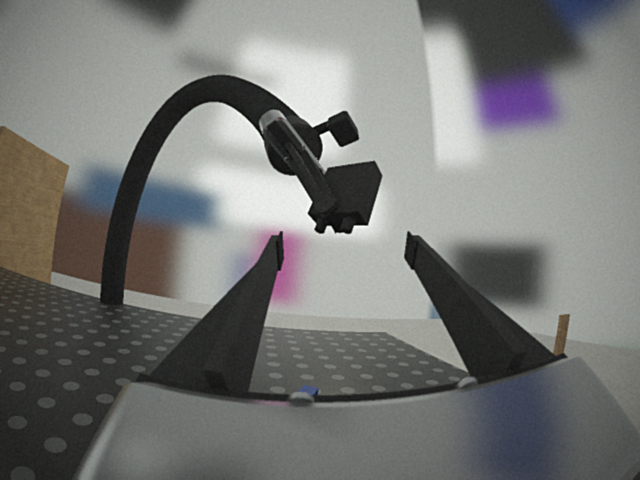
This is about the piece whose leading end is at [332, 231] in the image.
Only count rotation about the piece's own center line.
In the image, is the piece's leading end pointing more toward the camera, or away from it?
Toward
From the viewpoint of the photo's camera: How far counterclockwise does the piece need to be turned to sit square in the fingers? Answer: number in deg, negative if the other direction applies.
1
